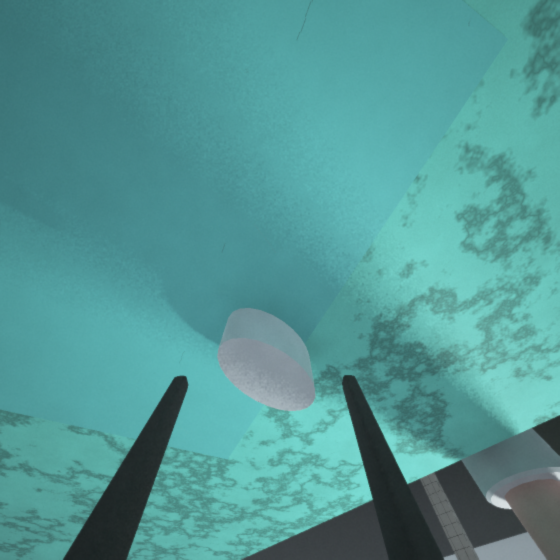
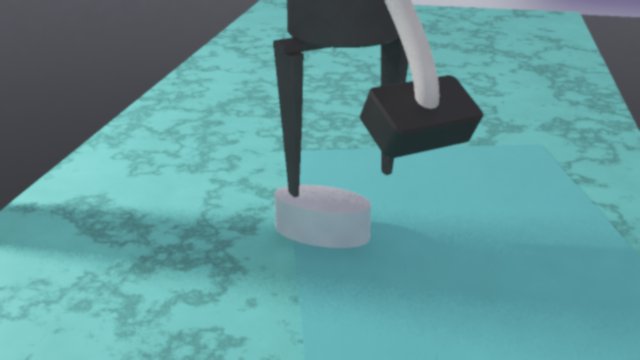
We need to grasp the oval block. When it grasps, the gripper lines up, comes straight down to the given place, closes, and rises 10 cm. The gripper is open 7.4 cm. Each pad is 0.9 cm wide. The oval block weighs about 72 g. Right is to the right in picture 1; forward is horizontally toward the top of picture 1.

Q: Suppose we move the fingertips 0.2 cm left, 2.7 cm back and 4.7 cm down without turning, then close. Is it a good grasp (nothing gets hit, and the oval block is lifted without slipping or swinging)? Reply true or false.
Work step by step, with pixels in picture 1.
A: Open fingertips: (215, 351) and (318, 351)
Their height above the table: 0.7 cm
Way in: clear.
The fingers overlap it by 2.3 cm from their tips.
Width at the pads: 5.4 cm
Once gripped, the pads press on it about 15° from head-on.
Weight: about 72 g
Center of mass: (269, 360), 0.1 cm horizontally from the middle of where it's gripped
The pads can hold that.
Answer: true

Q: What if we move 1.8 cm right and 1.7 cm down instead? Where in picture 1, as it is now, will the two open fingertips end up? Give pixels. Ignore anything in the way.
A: (232, 353) and (366, 352)
